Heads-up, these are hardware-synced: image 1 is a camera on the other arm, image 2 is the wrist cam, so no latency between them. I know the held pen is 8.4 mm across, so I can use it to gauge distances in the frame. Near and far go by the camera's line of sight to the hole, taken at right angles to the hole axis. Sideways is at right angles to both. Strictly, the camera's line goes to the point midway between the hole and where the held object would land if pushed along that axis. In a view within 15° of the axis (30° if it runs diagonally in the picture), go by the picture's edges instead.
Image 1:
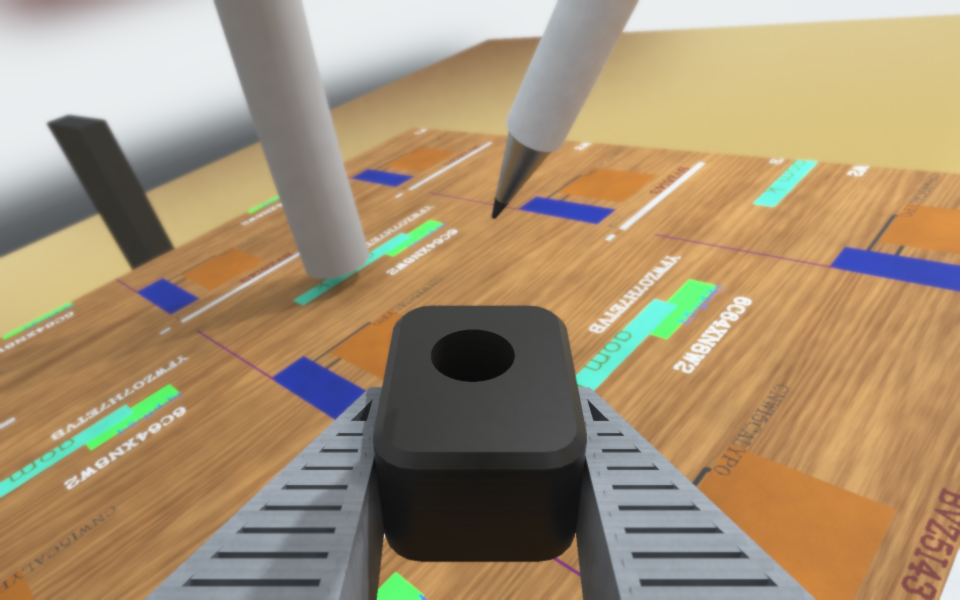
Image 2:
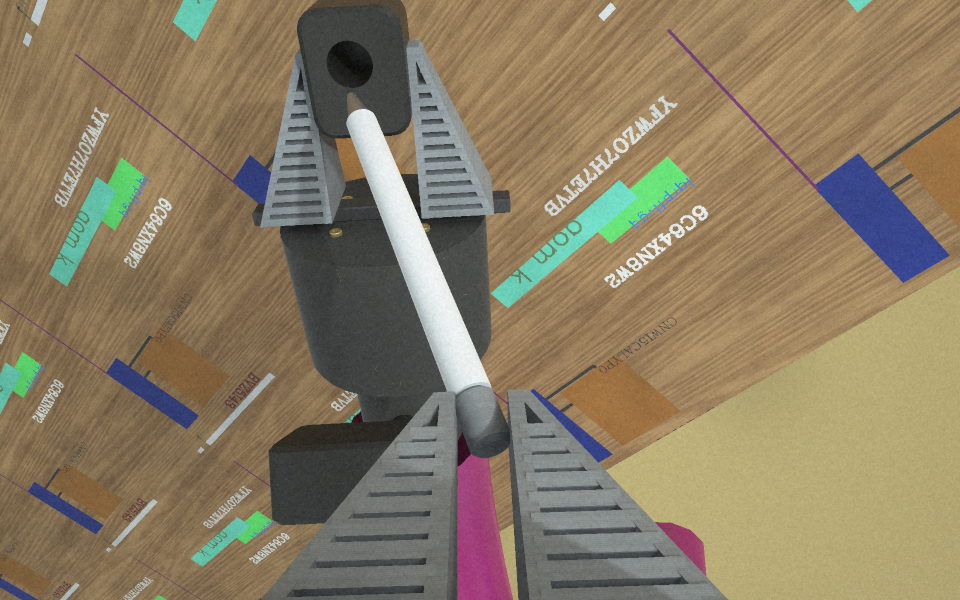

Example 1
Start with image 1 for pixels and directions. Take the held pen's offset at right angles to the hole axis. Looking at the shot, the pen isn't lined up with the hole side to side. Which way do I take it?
Left

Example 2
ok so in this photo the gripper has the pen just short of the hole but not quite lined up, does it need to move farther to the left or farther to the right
farther to the left

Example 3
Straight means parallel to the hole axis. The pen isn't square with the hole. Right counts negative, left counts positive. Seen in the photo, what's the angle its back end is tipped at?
-18°

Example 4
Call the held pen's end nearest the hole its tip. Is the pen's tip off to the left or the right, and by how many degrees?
The left, 18°

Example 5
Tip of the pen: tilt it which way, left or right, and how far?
18° to the right

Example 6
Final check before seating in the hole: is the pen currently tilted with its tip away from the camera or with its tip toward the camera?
It is tilted with its tip 19° away from the camera.

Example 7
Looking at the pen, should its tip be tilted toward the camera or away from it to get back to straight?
toward
